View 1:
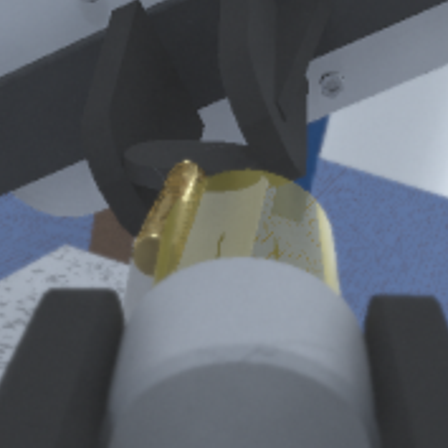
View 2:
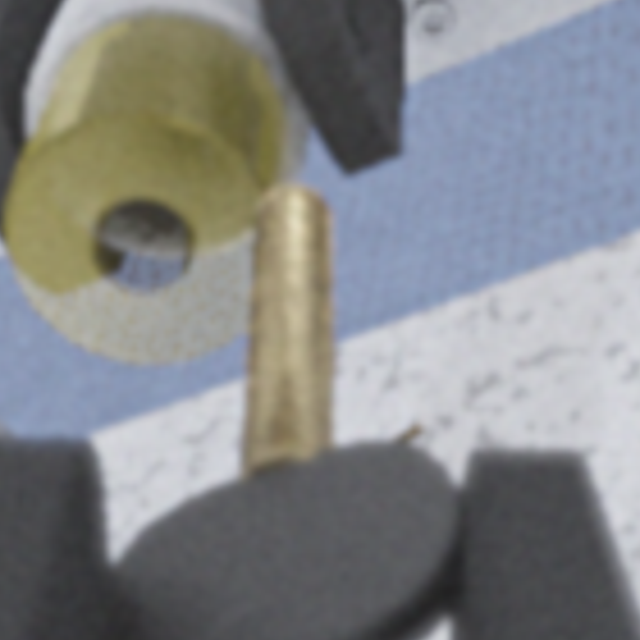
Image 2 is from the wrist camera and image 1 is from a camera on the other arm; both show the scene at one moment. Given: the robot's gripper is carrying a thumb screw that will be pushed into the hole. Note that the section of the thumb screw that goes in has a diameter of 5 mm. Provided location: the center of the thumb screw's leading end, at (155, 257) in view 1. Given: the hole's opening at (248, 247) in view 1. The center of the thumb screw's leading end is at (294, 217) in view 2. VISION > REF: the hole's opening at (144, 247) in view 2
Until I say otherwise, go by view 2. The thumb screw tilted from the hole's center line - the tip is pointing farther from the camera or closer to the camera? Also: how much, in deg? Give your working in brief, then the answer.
If it were straight, the thumb screw would be seen about 25° from end-on
It's seen about 32° from end-on
Its tail end leans 32 - 25 = 7° farther from the camera, so its tip points closer to the camera
Answer: 7° closer
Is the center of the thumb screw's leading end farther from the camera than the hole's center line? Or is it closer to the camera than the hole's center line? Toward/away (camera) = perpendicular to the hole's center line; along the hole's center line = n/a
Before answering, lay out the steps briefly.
View 2: tip at (294, 217), hole at (144, 247)
View 1: tip at (155, 257), hole at (248, 247)
Let g be the gap along the axis, d the offset away from view 2's camera, and s the offset to the right in view 2
s ≈ 8.9 mm
In view 2 it looks -4.0 mm out along the axis: 0.44 g + 0.89 d - 0.09 s = -4.0
In view 1 it looks -1.4 mm out along the axis: 0.5 g - 0.72 d - 0.49 s = -1.4
Solving: g = 0.4 mm, d = -3.8 mm
Answer: Closer
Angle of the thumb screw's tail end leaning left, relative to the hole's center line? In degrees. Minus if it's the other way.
-1
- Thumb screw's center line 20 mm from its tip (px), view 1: (182, 192)
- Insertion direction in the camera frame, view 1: [0.04, 0.58, -0.81]
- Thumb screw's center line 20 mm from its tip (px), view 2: (288, 426)
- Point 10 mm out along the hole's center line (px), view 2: (127, 324)
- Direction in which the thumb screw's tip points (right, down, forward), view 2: [-0.04, -0.68, 0.73]
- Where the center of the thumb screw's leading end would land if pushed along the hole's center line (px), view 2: (295, 214)
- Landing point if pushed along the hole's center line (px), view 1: (154, 259)
